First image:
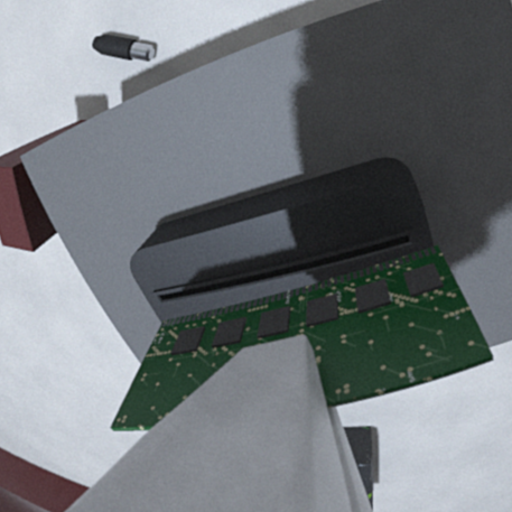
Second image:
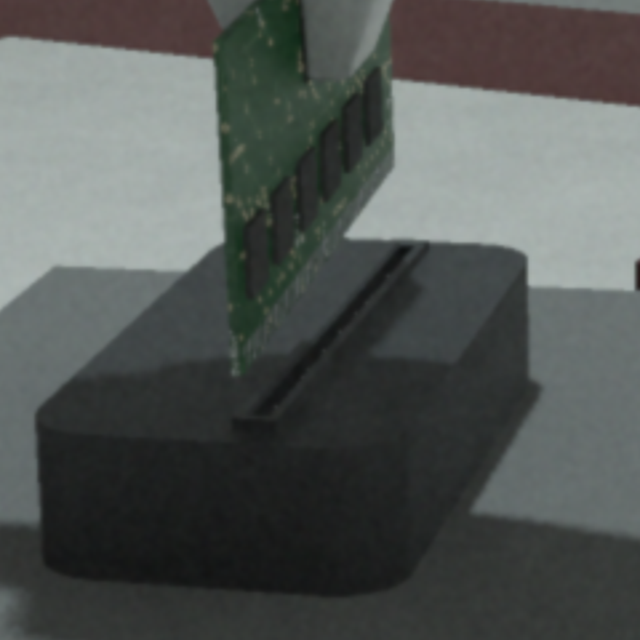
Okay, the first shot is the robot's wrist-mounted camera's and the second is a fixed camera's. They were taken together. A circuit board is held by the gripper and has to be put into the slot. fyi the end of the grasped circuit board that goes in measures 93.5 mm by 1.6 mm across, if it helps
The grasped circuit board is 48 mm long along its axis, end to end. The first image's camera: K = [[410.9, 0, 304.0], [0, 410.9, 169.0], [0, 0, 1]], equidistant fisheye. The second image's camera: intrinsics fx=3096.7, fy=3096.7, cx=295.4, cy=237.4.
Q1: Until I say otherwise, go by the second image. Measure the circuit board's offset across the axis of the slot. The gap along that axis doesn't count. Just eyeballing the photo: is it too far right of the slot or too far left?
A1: It's too far left.

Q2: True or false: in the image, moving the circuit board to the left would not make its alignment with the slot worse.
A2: False

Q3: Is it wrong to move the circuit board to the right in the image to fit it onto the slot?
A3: No

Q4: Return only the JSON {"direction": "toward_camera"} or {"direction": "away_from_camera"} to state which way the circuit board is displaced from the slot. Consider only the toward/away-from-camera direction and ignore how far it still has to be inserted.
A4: {"direction": "toward_camera"}

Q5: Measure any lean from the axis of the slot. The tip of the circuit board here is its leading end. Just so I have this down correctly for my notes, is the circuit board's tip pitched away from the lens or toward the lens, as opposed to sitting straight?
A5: Away

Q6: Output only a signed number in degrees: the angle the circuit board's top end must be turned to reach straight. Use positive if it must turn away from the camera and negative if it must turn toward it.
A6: 4
